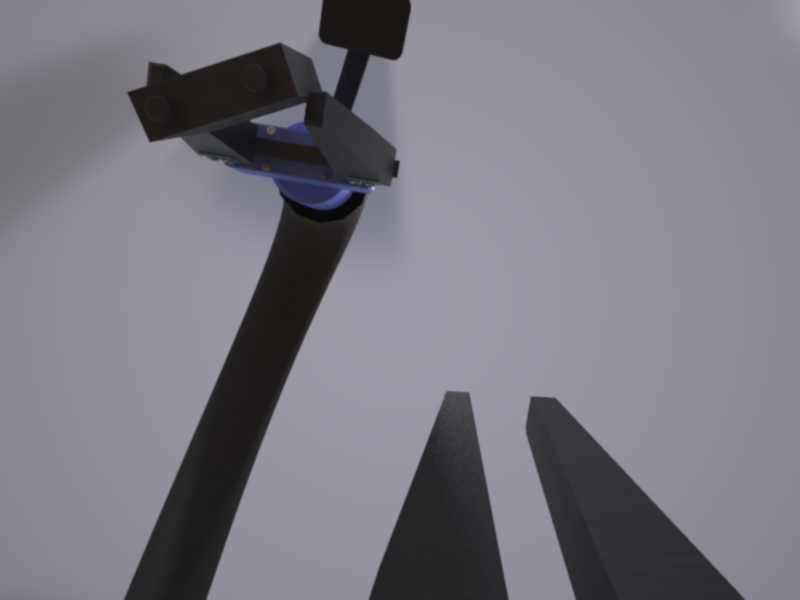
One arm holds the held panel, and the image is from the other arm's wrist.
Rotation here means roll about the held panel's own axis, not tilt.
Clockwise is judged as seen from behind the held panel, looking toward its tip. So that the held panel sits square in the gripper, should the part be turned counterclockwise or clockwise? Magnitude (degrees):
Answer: Counterclockwise, 25°
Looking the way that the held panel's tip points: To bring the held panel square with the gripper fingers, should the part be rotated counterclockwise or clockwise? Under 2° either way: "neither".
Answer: Counterclockwise
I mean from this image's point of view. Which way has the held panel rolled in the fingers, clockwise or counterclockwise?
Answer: Counterclockwise
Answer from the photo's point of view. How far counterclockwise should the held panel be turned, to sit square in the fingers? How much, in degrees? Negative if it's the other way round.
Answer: -25
